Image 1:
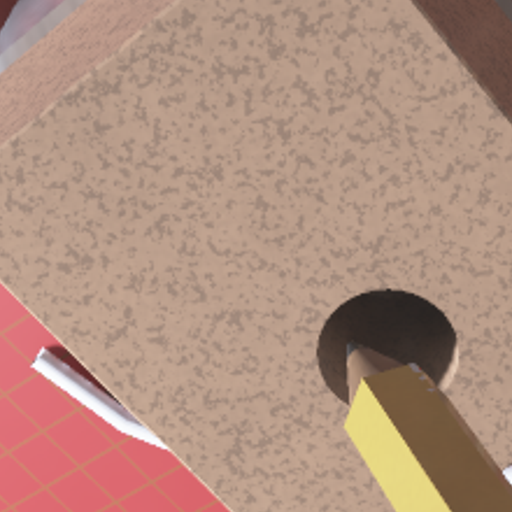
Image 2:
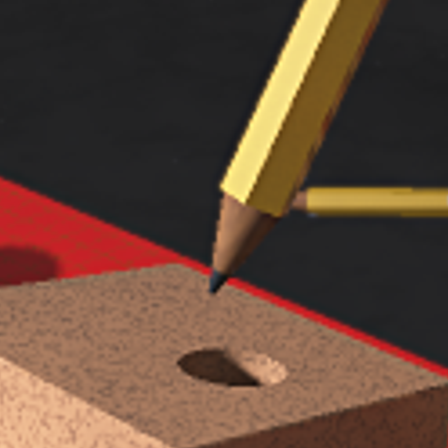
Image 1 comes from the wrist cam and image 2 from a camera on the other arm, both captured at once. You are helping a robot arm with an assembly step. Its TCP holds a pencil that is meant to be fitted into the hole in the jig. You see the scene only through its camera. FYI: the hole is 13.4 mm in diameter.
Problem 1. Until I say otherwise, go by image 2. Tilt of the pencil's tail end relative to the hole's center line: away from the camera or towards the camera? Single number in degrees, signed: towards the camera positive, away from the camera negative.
-2
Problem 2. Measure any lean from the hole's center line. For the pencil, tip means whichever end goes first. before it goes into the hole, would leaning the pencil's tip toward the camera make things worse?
yes
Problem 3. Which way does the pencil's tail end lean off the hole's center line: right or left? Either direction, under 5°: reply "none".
Right
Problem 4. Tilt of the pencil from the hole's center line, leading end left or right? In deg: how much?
Left, 17°
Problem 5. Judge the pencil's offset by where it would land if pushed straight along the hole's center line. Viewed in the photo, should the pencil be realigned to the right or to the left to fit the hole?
Right
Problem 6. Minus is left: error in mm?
-3.6 mm
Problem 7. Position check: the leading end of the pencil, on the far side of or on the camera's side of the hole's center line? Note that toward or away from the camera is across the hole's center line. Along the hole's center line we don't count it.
Far side
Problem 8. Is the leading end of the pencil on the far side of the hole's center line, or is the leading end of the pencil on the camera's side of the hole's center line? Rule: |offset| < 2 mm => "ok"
Far side
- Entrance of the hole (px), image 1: (387, 353)
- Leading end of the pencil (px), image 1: (351, 346)
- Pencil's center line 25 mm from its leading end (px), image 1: (442, 480)
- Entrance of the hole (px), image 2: (232, 367)
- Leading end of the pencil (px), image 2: (211, 293)
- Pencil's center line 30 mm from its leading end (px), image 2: (313, 74)
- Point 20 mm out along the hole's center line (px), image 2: (251, 211)
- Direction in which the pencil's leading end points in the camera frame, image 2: [-0.44, 0.88, 0.17]
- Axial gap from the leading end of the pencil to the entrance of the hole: 7.8 mm
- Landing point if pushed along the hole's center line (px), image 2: (204, 352)
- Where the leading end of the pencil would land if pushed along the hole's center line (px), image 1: (353, 308)
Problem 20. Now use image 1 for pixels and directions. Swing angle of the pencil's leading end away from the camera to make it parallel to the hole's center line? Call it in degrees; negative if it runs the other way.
-1
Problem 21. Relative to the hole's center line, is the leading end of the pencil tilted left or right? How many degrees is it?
Left, 18°
